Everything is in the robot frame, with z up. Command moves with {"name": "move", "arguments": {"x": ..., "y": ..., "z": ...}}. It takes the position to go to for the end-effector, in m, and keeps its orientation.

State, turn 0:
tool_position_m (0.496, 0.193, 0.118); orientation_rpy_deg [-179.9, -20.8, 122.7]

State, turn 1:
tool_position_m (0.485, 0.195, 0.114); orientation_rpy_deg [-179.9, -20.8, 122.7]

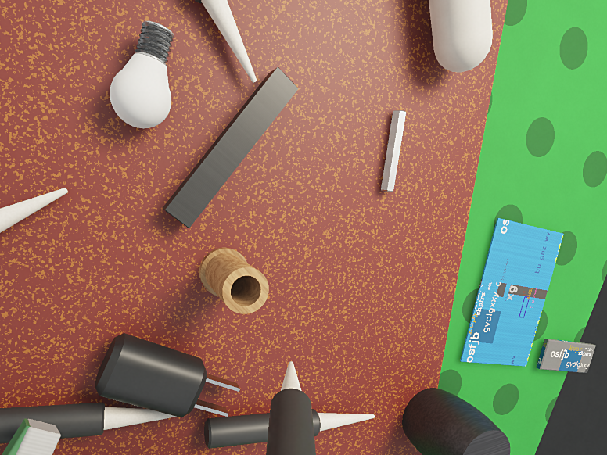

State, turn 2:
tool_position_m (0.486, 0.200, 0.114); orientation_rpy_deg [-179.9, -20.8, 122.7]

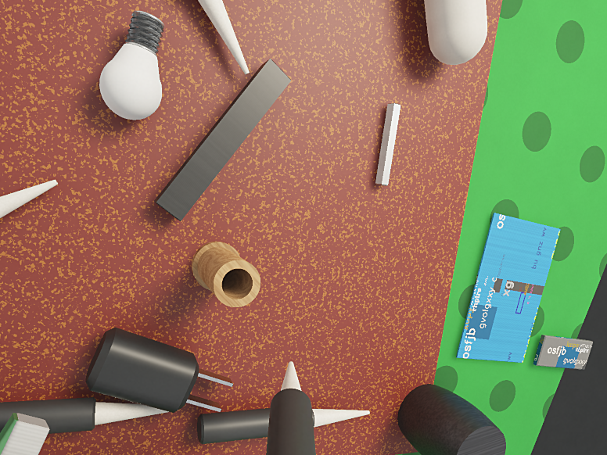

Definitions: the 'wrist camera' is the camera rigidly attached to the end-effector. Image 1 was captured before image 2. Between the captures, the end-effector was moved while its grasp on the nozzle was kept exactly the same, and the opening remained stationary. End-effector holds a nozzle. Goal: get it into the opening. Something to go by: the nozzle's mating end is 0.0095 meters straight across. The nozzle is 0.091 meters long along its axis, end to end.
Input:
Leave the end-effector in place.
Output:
{"name": "move", "arguments": {"x": 0.486, "y": 0.200, "z": 0.114}}
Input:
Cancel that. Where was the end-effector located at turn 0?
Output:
(0.496, 0.193, 0.118)
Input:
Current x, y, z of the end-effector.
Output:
(0.486, 0.200, 0.114)
